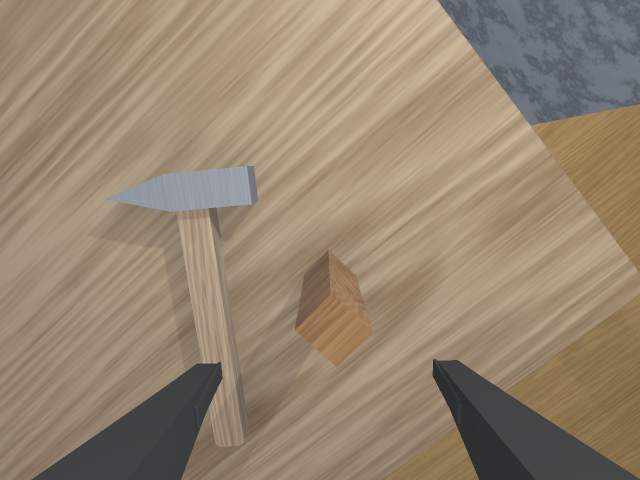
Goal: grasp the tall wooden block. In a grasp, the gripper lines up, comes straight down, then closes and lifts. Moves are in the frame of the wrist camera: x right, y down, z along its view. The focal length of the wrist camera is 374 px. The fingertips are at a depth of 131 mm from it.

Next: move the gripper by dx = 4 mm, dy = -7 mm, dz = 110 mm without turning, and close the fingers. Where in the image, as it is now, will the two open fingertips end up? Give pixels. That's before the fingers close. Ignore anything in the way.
[273, 299] and [387, 297]

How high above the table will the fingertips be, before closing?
73 mm

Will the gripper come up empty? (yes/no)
no
